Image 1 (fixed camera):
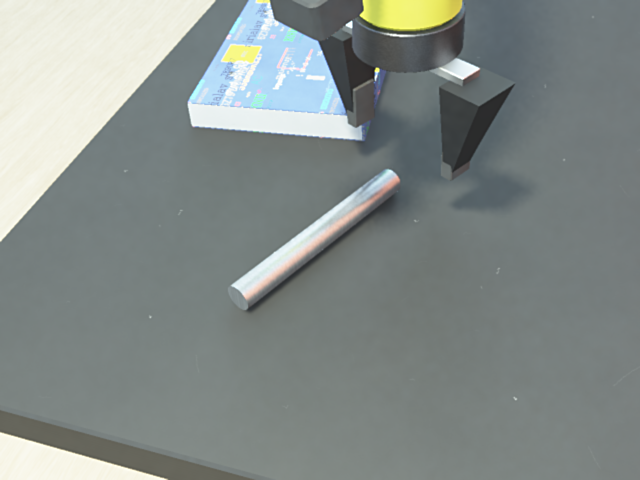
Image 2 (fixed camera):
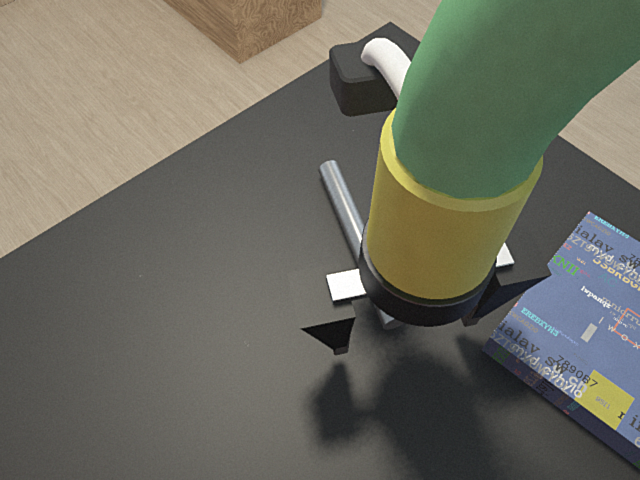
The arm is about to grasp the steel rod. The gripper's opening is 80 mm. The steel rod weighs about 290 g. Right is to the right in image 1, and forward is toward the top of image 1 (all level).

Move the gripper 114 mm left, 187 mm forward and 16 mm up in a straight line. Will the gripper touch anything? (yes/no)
no
